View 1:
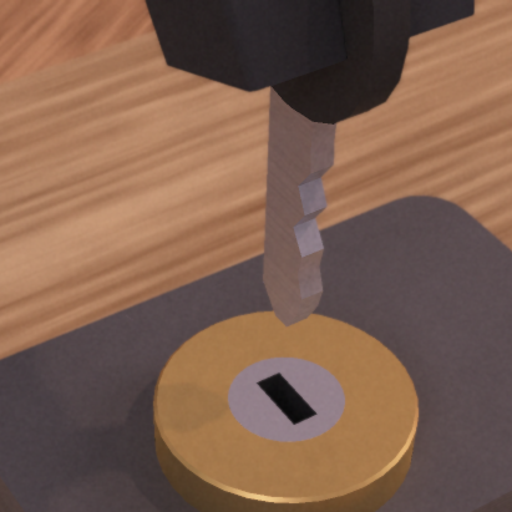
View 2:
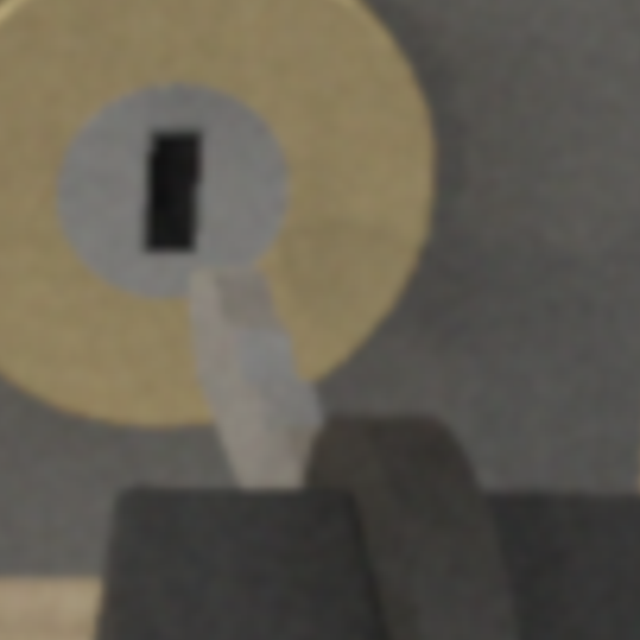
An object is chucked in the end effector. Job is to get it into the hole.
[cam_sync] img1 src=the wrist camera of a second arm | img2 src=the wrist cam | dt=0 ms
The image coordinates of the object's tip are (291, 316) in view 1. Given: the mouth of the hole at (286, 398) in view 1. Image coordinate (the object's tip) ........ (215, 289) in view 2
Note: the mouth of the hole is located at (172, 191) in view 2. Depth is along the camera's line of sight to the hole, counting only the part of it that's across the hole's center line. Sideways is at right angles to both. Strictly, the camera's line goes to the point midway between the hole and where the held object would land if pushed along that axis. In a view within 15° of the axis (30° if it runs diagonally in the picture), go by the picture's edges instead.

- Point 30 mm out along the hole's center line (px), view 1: (299, 181)
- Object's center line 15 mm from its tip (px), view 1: (298, 202)
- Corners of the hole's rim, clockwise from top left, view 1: (256, 383), (279, 372), (317, 414), (294, 425)
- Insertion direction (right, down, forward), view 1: [-0.04, 0.65, 0.76]
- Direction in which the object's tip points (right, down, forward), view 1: [-0.04, 0.65, 0.76]
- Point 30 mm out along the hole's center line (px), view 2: (287, 452)
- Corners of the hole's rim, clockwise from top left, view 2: (148, 127), (204, 128), (196, 254), (141, 253)
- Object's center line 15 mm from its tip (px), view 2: (276, 427)
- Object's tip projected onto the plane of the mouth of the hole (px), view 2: (173, 191)
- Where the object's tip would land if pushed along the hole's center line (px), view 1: (286, 398)
